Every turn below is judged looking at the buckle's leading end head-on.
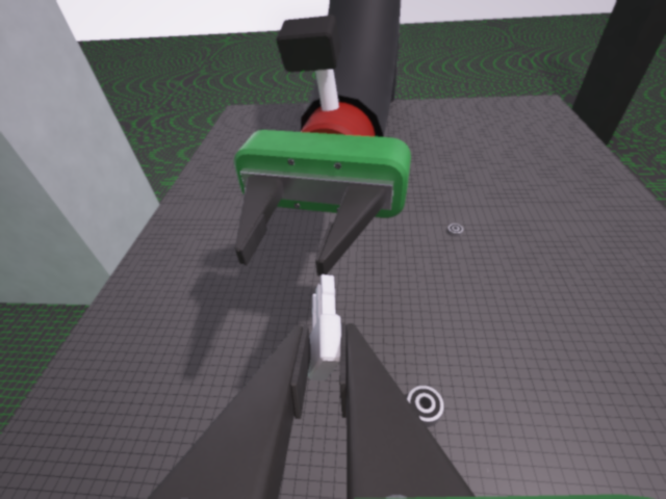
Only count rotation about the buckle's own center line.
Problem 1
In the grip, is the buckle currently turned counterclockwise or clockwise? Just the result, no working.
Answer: counterclockwise
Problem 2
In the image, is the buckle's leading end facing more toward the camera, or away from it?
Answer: away
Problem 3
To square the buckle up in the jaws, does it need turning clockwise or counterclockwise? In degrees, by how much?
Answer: clockwise, 19°
